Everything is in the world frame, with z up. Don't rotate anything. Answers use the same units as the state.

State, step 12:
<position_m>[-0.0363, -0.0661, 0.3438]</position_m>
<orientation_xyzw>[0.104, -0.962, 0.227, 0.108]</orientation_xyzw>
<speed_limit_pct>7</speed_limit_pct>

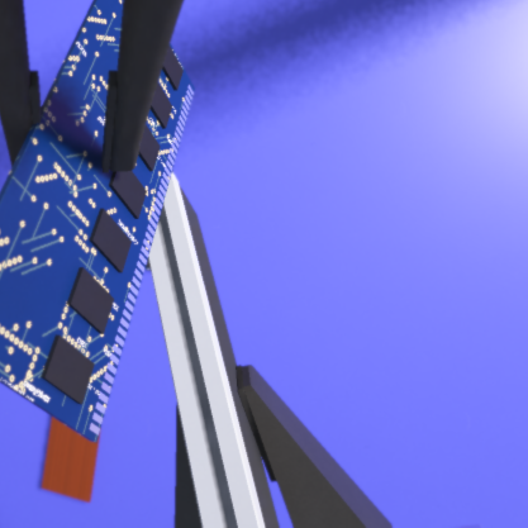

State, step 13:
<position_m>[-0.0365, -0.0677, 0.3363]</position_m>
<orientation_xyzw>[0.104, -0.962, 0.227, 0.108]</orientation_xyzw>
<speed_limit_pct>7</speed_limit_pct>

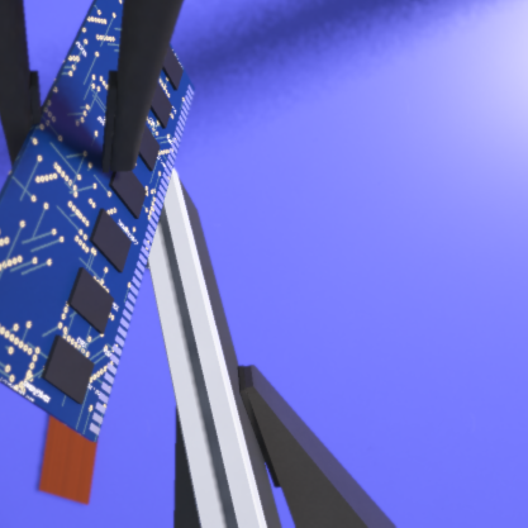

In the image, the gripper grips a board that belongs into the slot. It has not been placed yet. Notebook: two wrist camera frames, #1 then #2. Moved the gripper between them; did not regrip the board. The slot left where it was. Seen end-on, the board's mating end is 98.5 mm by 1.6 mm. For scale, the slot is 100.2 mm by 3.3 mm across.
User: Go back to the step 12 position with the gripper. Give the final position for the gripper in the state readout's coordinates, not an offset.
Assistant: [-0.0363, -0.0661, 0.3438]
